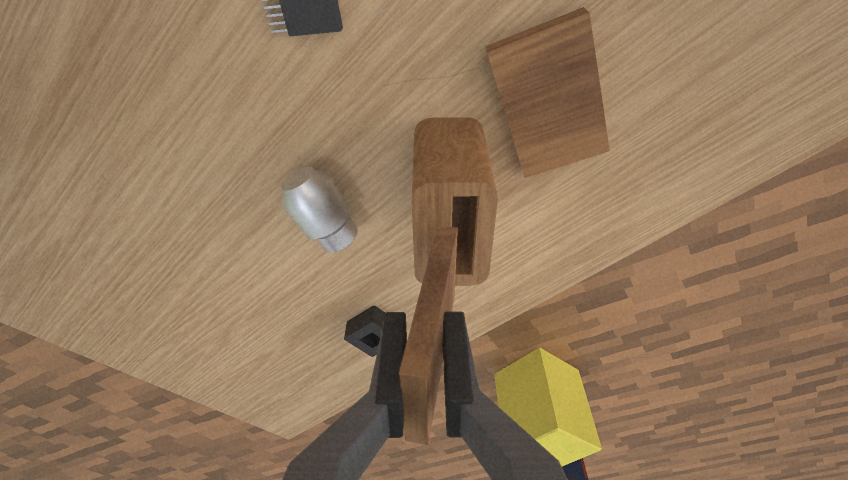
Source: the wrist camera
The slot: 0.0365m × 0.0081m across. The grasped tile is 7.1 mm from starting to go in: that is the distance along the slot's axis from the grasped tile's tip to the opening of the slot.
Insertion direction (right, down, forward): [0.00, -0.65, 0.76]
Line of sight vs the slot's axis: 41°
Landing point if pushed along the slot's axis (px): [445, 250]
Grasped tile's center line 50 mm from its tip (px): [419, 392]
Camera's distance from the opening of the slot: 16.1 cm
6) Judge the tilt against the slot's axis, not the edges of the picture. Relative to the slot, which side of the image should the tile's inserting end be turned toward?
Left
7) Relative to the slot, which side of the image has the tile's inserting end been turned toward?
Right
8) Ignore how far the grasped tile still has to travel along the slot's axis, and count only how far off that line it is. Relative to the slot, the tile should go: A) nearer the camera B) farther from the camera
A
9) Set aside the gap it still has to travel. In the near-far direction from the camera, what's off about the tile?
It's too far from the camera.
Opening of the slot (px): [462, 239]
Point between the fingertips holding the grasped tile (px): [424, 329]
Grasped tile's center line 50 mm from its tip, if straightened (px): [453, 394]
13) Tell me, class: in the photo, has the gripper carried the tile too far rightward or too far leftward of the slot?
It has carried it too far leftward.
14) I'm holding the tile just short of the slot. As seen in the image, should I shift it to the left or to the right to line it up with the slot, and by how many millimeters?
To the right, 6.5 mm
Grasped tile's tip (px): [446, 264]
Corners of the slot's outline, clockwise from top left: [452, 197], [477, 197], [471, 275], [450, 275]
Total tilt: 11°
